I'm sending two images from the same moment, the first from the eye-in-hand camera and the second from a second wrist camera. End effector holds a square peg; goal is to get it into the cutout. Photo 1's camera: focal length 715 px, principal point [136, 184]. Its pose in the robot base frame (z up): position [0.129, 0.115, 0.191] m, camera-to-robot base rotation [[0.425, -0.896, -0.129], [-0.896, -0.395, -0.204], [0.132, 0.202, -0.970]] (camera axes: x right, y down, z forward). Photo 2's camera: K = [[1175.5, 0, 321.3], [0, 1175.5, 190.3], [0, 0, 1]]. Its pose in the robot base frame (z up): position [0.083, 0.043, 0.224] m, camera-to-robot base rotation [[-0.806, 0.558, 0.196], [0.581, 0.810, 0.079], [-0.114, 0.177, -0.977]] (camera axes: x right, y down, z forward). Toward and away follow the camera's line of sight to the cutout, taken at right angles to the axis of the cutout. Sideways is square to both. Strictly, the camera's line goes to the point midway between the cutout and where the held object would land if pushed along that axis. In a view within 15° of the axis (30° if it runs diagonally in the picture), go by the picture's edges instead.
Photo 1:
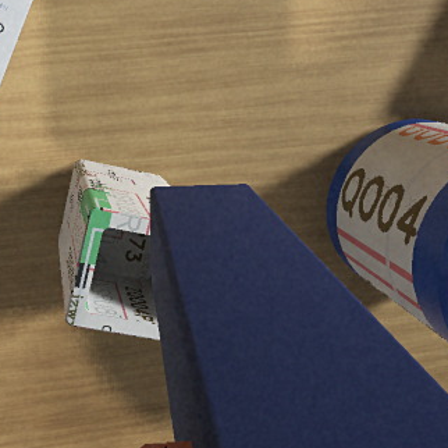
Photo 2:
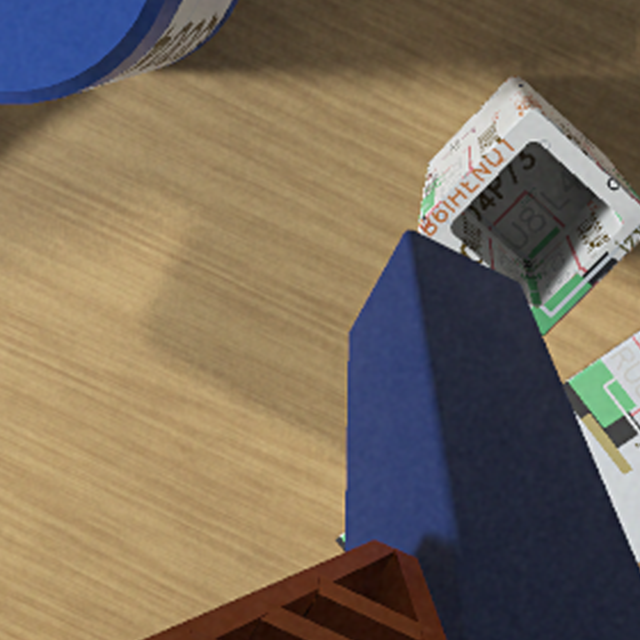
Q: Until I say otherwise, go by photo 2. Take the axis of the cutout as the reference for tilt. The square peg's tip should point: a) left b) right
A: b
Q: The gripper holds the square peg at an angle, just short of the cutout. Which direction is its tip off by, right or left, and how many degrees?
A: Left, 4.9 degrees
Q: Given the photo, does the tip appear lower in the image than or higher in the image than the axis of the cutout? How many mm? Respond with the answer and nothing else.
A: 8.1 mm lower
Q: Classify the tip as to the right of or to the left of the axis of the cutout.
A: Left
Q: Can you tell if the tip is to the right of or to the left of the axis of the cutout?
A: Left
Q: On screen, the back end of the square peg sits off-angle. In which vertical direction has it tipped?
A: Down
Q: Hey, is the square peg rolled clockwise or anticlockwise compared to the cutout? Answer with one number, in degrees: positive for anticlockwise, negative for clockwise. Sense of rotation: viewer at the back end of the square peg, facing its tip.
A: +14.5
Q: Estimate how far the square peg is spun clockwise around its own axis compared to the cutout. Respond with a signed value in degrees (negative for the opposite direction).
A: -14.5
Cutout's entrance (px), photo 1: [138, 277]
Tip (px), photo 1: [200, 234]
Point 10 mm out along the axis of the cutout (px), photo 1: [145, 295]
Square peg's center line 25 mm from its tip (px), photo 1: [220, 280]
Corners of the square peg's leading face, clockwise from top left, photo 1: [149, 186], [250, 183], [250, 280], [151, 284]
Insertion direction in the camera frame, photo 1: [-0.13, -0.20, 0.97]
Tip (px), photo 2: [434, 312]
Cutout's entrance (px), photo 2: [535, 225]
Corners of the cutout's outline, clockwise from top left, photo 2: [533, 136], [626, 222], [537, 311], [446, 227]
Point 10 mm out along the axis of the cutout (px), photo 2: [540, 240]
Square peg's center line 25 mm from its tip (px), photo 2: [449, 390]
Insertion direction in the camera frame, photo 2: [0.11, -0.18, 0.98]
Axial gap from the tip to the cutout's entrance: 18.5 mm
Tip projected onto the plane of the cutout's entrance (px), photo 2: [437, 277]
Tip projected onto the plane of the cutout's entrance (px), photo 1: [179, 209]
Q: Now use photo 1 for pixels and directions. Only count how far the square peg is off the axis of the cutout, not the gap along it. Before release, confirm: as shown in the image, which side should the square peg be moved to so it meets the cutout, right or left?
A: Left
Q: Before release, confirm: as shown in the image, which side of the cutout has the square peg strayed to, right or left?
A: Right
